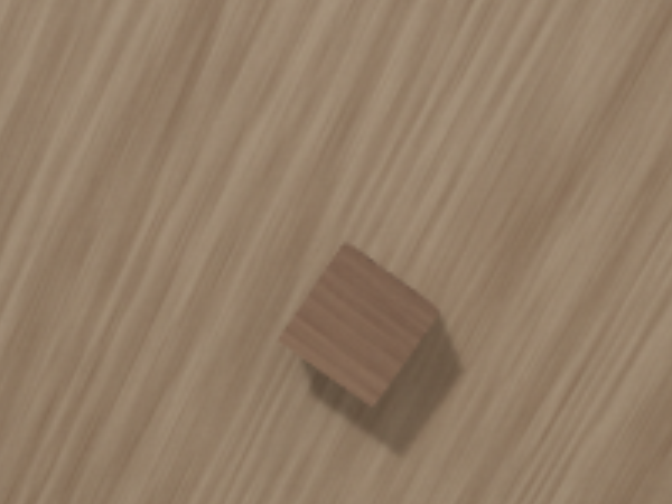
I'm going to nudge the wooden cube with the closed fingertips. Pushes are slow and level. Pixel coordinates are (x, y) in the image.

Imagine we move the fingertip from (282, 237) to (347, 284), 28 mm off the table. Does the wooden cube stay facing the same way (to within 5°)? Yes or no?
No
